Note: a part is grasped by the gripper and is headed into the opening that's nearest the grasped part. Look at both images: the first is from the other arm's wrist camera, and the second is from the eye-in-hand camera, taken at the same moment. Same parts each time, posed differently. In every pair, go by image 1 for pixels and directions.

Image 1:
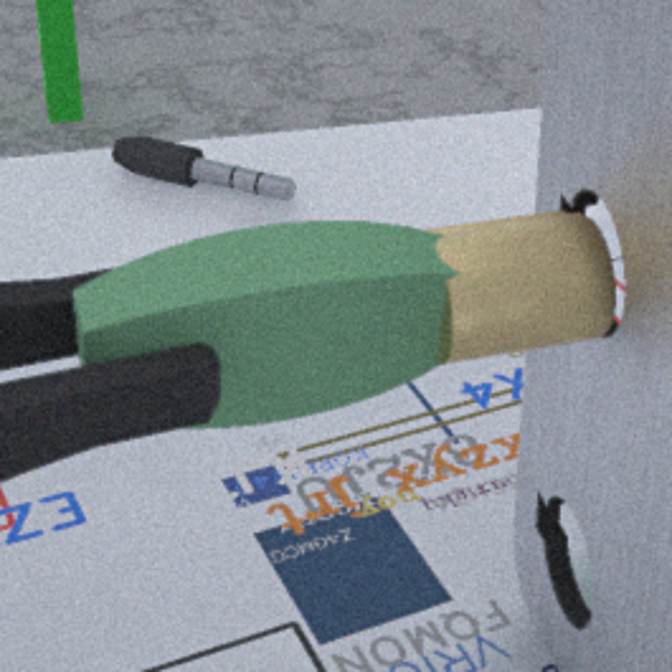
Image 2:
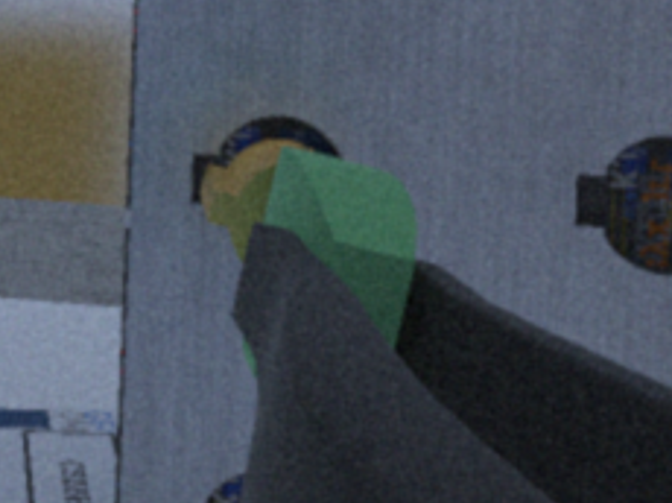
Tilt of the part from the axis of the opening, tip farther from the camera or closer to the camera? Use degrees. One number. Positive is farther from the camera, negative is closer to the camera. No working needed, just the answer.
0

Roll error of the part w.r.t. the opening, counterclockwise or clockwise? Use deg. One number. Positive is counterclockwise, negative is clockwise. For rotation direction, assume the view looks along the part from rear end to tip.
-11

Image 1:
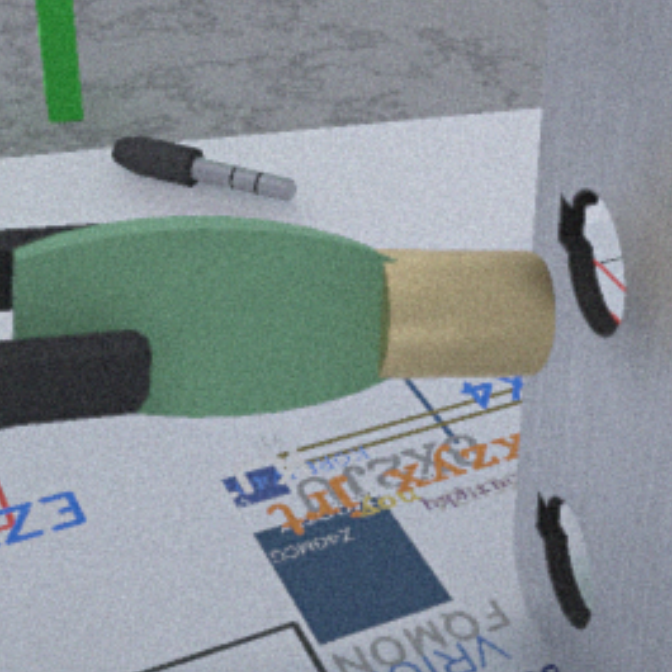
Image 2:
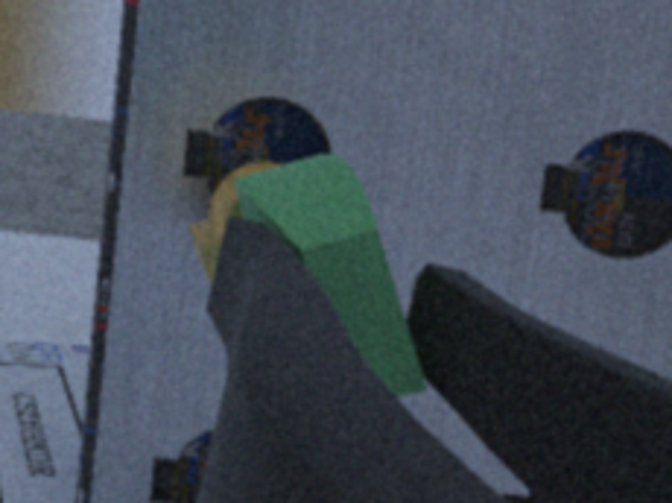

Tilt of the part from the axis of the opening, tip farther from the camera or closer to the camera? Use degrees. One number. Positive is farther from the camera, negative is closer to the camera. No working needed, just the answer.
+2

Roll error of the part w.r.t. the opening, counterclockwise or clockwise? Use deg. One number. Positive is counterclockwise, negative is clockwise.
+21

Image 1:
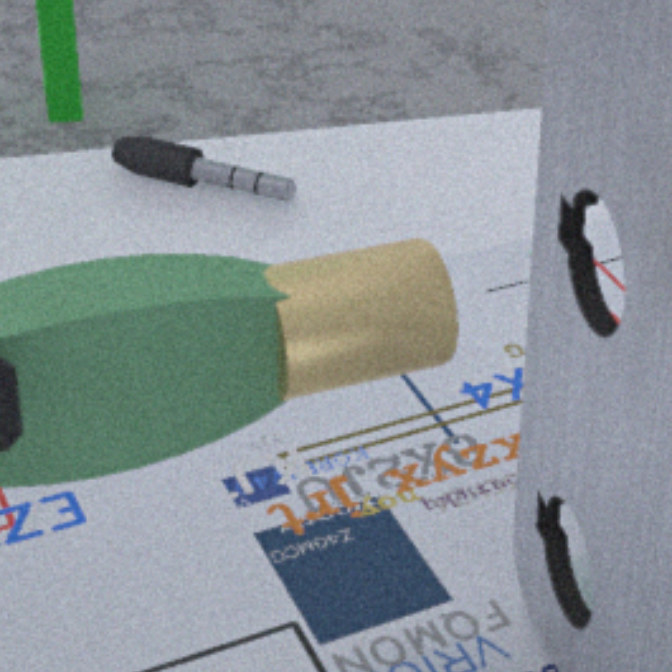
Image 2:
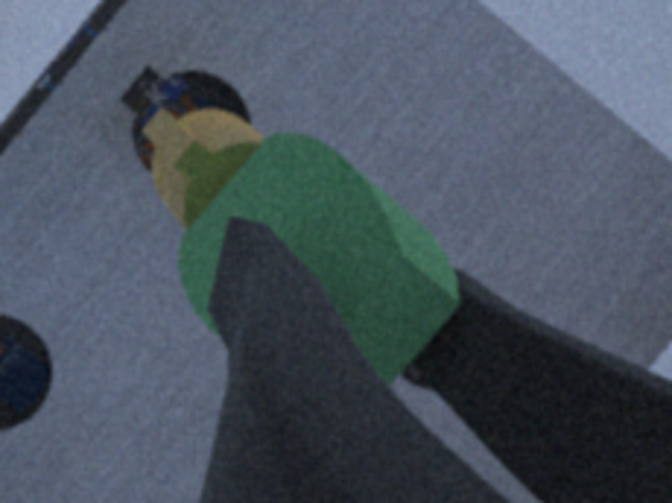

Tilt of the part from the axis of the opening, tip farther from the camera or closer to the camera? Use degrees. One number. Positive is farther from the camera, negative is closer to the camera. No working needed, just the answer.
+3

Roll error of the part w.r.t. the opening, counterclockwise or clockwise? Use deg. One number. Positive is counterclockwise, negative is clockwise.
-1
